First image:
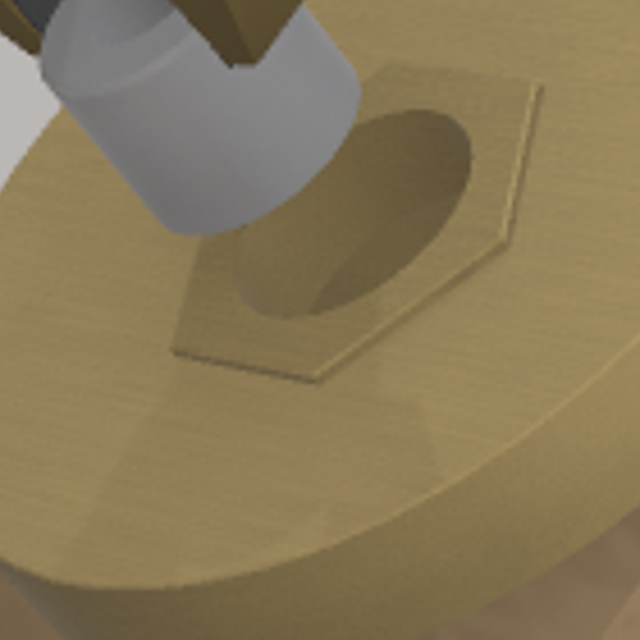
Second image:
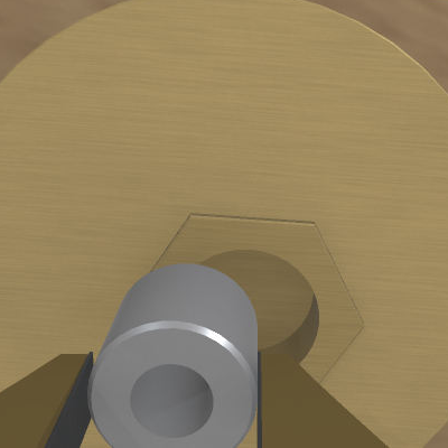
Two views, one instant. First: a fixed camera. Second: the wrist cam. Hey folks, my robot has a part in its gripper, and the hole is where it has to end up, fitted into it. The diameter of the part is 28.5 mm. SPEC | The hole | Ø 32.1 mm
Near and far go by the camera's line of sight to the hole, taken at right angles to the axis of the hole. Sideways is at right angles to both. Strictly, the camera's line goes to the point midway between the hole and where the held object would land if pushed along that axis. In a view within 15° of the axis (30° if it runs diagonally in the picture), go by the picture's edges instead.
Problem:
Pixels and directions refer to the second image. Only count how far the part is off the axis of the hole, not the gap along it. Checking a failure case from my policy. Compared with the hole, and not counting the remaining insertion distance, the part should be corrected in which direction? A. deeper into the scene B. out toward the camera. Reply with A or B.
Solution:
A
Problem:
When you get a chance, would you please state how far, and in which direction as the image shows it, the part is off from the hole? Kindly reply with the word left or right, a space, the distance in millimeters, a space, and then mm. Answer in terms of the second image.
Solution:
left 11.8 mm
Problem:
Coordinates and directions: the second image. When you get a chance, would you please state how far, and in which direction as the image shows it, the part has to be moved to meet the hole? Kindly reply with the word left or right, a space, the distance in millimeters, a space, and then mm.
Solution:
right 11.8 mm
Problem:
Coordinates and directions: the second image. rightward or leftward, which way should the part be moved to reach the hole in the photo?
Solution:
rightward
